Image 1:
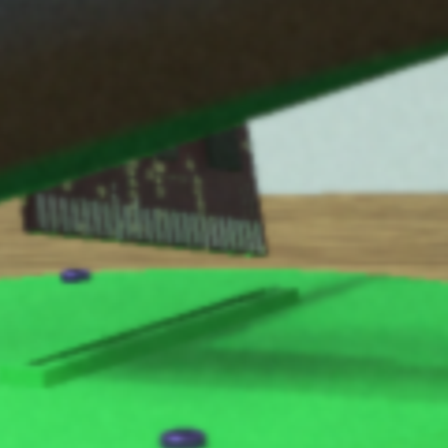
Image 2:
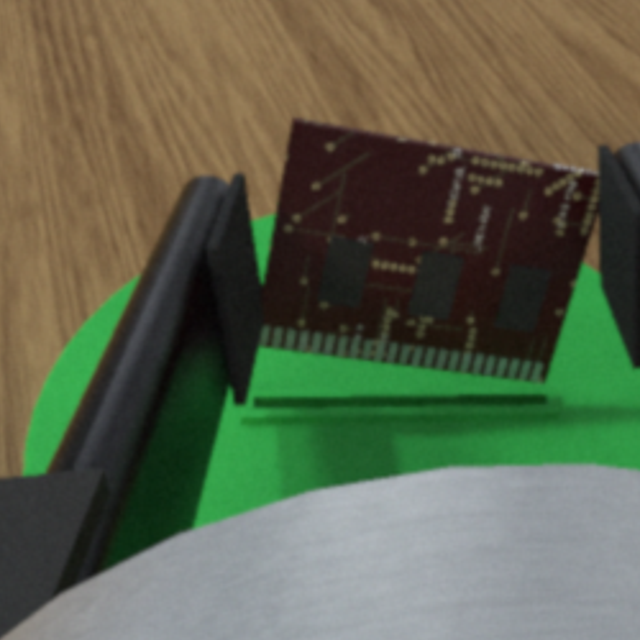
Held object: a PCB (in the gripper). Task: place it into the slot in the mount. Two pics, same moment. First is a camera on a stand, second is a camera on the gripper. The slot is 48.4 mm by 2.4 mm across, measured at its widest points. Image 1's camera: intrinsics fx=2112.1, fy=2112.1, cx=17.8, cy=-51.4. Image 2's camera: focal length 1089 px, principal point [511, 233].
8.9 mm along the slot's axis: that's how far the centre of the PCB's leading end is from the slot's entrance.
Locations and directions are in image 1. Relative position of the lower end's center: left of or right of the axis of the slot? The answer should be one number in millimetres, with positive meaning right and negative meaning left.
-0.1
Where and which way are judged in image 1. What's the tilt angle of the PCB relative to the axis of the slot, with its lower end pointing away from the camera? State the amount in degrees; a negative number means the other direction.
-17
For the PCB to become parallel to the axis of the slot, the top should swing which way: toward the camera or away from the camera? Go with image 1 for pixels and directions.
Toward
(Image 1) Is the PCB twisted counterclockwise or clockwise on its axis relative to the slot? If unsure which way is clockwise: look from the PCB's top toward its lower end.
Counterclockwise
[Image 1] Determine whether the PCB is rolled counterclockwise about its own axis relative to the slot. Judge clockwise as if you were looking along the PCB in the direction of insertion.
Yes
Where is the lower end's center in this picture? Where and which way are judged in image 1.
[155, 245]
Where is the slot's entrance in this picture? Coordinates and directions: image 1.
[160, 323]
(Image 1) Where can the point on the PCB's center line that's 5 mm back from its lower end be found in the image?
[149, 202]
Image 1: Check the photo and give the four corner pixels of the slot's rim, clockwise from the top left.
[21, 364], [262, 288], [279, 289], [39, 366]
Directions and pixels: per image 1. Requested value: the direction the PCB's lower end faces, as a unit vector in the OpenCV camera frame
[0.12, 0.95, -0.30]
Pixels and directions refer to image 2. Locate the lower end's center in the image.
[403, 363]
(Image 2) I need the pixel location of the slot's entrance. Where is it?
[402, 401]
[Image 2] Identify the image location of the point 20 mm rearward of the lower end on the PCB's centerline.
[429, 254]
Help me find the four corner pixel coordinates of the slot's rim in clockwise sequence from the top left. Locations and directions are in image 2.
[253, 397], [546, 393], [548, 404], [252, 408]
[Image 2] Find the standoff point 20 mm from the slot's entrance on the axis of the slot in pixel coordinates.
[403, 313]
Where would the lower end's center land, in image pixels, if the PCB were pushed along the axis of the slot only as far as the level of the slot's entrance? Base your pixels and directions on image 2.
[402, 400]
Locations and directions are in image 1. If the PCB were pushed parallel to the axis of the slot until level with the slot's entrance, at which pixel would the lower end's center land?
[159, 323]
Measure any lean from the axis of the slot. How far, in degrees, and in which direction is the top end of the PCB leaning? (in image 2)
11° to the right
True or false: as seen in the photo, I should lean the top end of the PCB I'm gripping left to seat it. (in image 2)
True
